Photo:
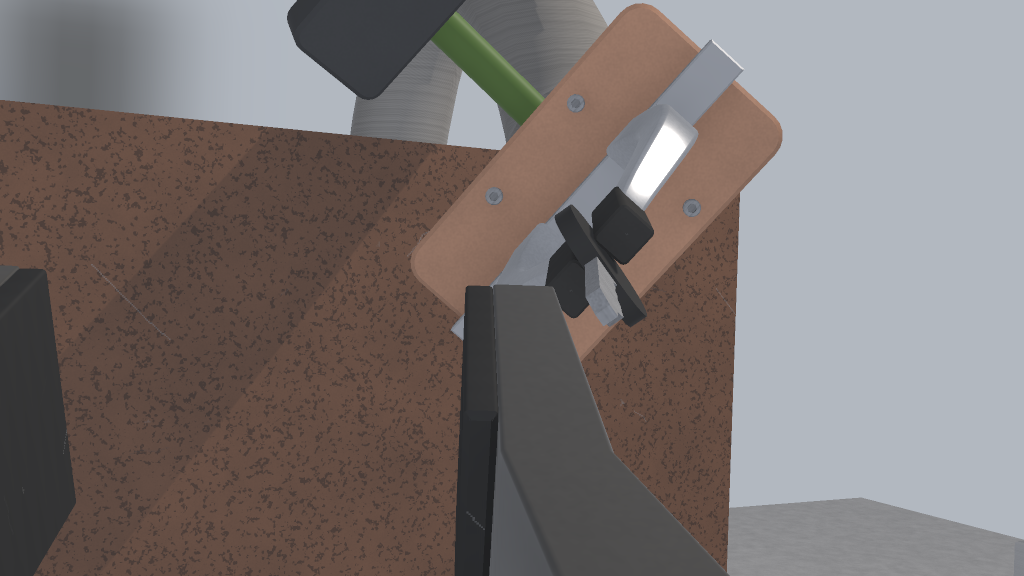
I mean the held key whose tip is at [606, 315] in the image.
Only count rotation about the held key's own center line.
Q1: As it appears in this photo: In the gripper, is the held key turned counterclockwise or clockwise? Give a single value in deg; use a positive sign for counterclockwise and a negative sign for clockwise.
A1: -13.0

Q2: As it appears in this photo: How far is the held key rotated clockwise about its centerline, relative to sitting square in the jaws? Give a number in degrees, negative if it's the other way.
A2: 13.0
